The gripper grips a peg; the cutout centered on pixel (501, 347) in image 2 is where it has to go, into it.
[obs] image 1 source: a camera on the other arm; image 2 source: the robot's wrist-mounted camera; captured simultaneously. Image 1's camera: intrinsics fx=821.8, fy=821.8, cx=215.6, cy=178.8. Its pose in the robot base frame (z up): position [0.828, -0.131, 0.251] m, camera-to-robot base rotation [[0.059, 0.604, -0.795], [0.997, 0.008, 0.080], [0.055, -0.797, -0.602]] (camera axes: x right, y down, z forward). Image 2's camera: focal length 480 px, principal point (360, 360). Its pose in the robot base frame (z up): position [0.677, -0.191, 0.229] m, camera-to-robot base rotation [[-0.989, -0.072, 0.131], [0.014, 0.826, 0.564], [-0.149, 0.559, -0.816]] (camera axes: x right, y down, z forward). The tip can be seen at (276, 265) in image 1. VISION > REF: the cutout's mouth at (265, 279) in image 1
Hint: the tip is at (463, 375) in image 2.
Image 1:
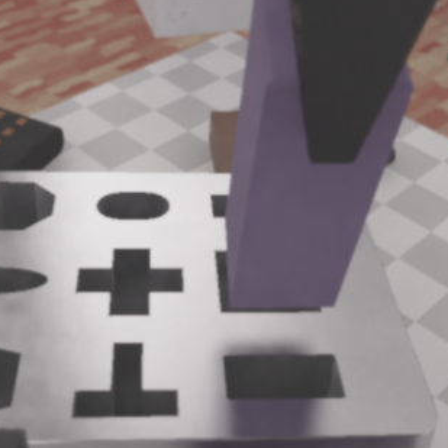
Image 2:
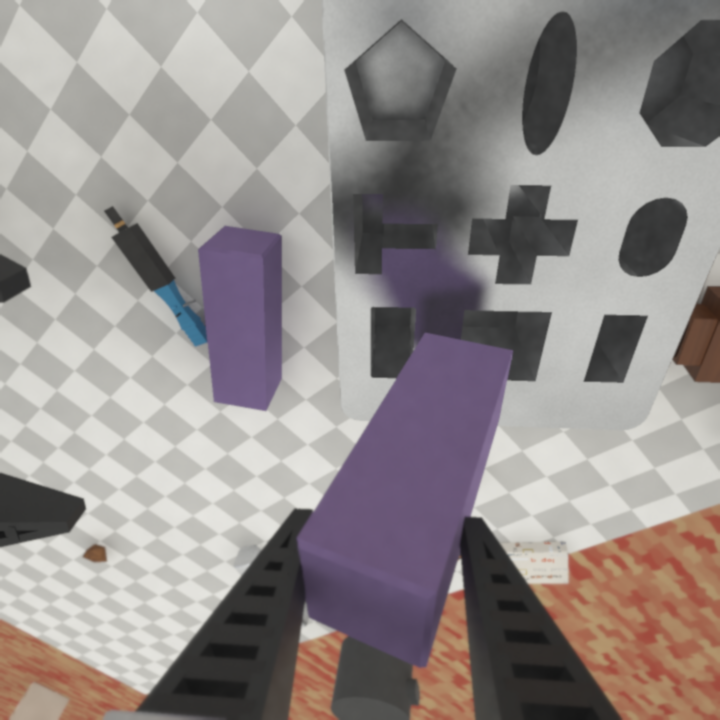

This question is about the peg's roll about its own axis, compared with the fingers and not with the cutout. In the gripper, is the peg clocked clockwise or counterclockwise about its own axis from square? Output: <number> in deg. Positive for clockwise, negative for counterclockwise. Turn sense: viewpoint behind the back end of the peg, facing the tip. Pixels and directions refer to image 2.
0
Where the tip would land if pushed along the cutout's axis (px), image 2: (458, 345)
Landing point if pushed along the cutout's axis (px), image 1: (271, 314)
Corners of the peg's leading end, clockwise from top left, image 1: (228, 226), (317, 227), (328, 305), (233, 306)
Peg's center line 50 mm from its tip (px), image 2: (417, 482)
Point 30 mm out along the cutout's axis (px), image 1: (274, 197)
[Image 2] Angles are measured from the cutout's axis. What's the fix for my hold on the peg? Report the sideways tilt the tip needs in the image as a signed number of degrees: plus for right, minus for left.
-18°
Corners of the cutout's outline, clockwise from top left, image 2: (464, 310), (552, 311), (535, 381), (456, 379)
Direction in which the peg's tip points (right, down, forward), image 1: [-0.07, 0.61, 0.79]
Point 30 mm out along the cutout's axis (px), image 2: (518, 399)
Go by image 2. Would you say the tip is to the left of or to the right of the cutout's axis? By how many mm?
Left, 15 mm
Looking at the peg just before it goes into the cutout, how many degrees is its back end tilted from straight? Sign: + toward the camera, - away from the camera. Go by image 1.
+19°
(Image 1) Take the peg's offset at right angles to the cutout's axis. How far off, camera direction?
15 mm too close to the camera.
